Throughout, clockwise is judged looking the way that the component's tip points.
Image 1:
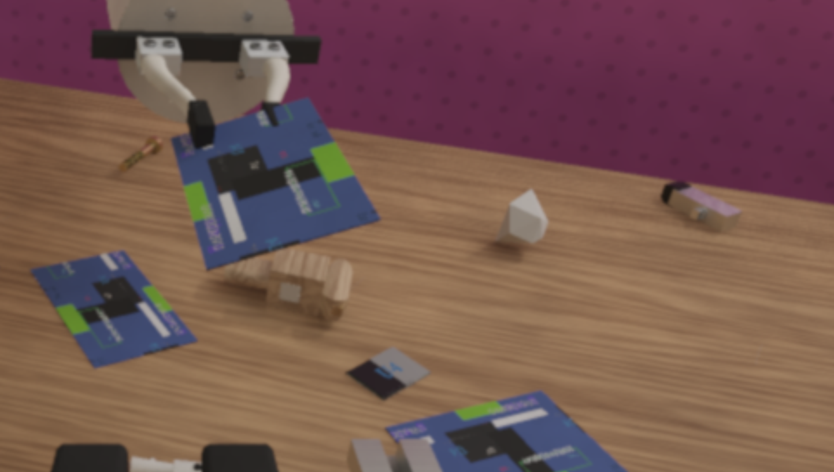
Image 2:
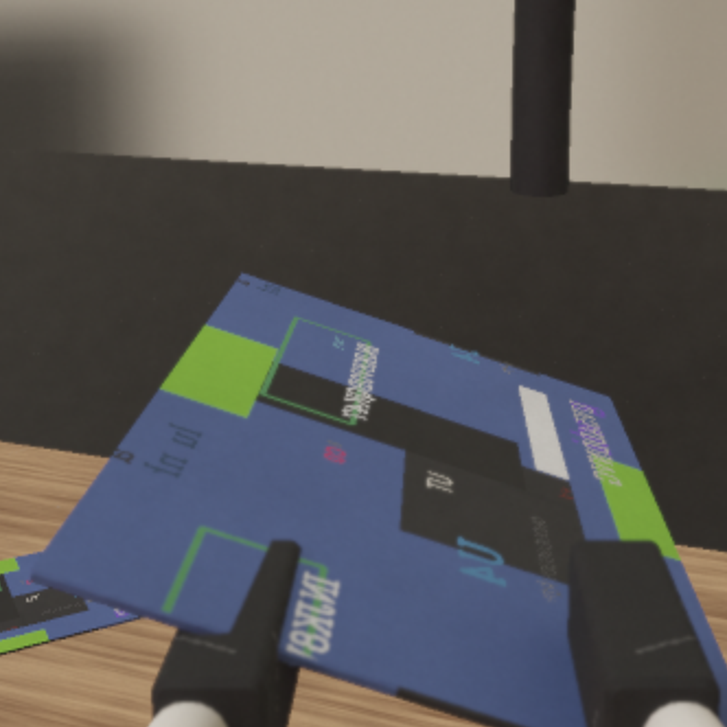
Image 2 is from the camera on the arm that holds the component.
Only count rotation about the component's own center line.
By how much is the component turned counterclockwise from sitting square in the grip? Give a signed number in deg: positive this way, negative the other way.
-19
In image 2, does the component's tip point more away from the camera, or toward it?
Away
